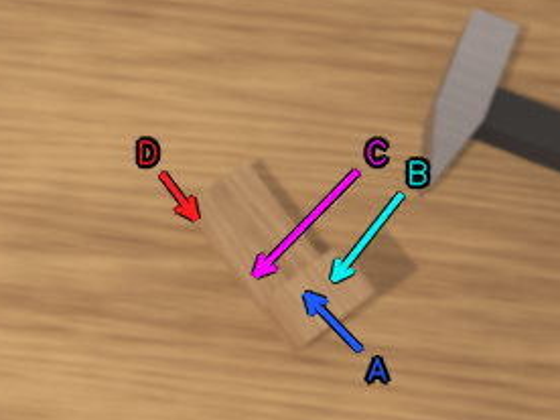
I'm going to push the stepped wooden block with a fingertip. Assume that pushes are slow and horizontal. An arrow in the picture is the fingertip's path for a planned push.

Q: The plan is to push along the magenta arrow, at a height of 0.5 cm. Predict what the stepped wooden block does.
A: It slides, and turns counterclockwise by about 40° (seen from above).
